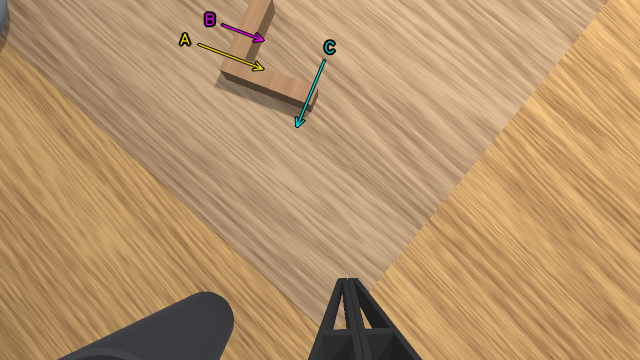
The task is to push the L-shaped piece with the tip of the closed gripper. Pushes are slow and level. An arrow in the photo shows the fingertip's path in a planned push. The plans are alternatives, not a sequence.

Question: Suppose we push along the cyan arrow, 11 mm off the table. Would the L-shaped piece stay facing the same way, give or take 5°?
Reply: No.

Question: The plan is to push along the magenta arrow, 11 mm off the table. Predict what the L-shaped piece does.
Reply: It slides, and turns clockwise by about 15° (seen from above).
